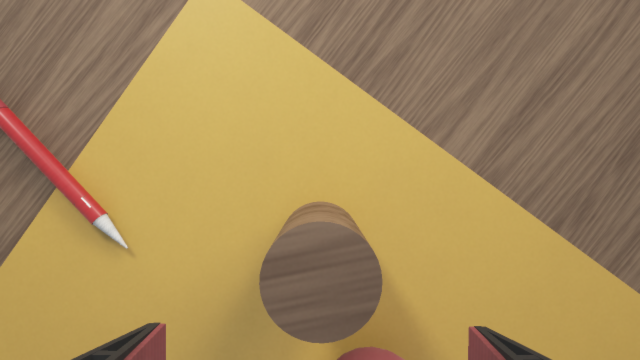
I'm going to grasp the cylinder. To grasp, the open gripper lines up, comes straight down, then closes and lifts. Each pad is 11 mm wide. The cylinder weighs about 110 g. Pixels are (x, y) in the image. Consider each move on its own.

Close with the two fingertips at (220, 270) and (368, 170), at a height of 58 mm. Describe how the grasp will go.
It slips out as the fingers close.

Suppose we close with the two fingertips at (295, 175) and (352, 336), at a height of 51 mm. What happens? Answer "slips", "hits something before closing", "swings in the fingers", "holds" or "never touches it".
holds

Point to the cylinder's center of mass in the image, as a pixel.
(320, 257)

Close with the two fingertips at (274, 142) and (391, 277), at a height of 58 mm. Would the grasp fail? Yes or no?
Yes

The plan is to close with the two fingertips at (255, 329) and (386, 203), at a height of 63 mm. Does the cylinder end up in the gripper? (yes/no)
yes

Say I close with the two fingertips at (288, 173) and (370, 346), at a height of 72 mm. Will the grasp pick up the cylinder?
Yes.
